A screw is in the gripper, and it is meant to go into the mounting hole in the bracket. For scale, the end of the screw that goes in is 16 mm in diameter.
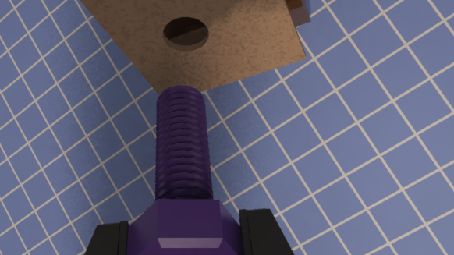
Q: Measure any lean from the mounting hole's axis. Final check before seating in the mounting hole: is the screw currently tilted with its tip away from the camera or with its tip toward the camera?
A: It is tilted with its tip 8° away from the camera.
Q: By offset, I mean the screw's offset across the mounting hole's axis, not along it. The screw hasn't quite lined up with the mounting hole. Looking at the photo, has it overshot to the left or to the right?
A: It has overshot to the left.
